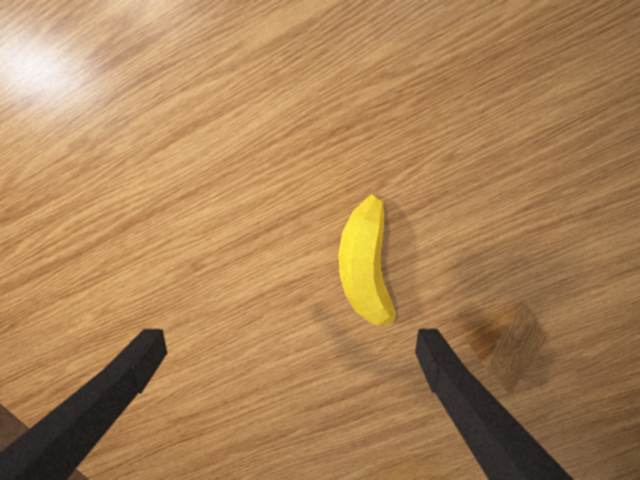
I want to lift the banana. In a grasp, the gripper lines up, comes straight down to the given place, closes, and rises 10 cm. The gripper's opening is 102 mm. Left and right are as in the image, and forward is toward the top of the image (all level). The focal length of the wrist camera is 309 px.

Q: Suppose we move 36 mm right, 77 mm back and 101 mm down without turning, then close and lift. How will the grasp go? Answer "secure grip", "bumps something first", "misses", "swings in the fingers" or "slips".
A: misses

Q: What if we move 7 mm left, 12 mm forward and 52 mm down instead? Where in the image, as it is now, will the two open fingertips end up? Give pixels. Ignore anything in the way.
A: [192, 261] and [377, 261]

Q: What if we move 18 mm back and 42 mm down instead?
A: [206, 318] and [389, 318]
